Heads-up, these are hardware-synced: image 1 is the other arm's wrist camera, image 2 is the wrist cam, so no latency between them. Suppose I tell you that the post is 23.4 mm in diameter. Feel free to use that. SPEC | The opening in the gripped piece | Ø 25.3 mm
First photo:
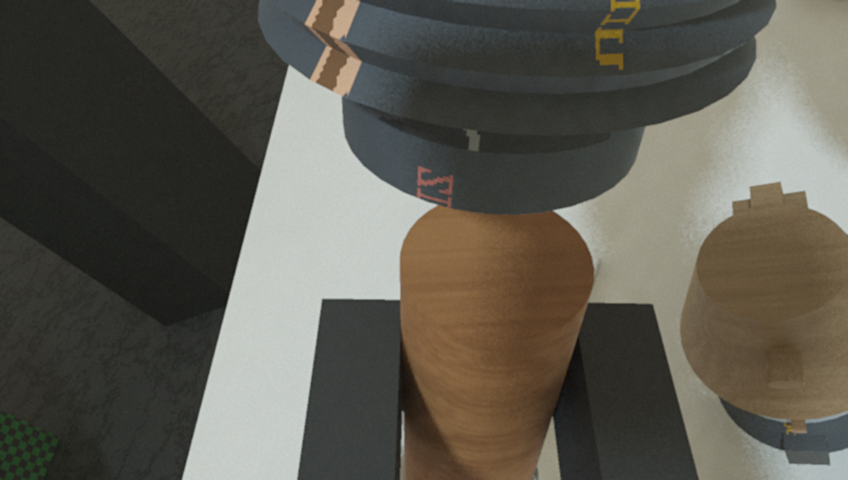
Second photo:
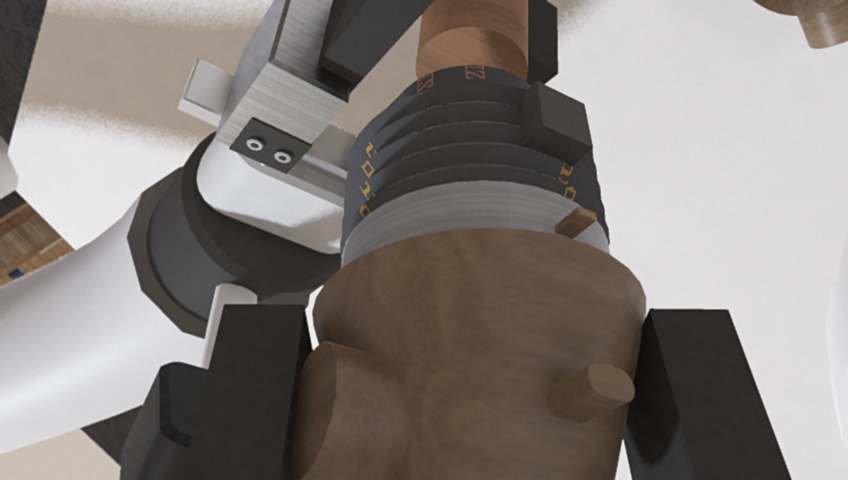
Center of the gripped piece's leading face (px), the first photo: (489, 124)
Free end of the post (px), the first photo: (496, 260)
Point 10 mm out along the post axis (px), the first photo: (504, 200)
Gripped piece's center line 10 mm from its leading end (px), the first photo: (500, 31)
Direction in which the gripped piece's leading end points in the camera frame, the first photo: [-0.04, 0.75, 0.66]
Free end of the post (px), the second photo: (471, 71)
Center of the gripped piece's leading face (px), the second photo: (466, 127)
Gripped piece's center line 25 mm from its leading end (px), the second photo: (472, 232)
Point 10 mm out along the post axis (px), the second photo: (469, 107)
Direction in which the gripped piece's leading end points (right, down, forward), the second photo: [0.00, -0.81, 0.59]
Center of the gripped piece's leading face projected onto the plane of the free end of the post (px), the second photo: (471, 58)
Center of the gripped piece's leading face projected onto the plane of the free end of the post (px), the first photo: (477, 243)

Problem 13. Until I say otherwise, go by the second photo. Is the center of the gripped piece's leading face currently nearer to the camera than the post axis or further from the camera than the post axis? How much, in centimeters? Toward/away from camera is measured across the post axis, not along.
0.3 cm nearer

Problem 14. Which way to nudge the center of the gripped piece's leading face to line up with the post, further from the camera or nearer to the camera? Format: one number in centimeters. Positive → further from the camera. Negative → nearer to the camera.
0.3

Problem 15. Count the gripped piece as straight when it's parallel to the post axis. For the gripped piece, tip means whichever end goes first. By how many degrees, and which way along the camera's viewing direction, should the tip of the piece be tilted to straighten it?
4° toward the camera

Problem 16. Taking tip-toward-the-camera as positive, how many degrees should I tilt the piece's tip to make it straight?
4 degrees

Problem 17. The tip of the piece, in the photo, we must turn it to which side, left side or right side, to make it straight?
right

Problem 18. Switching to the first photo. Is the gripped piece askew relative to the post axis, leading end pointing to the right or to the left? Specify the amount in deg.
1° left
